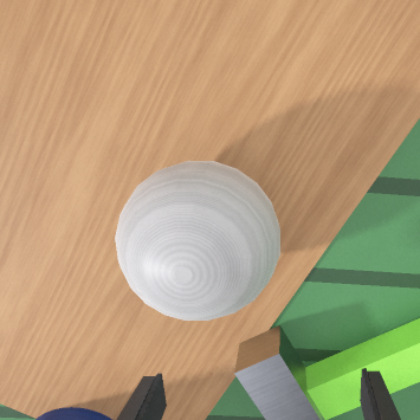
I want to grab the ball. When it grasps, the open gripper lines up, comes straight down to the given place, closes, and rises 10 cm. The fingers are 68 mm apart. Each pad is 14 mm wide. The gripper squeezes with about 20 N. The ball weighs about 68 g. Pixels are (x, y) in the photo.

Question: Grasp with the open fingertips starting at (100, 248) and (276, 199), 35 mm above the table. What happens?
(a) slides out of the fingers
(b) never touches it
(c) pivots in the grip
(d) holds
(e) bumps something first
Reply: d
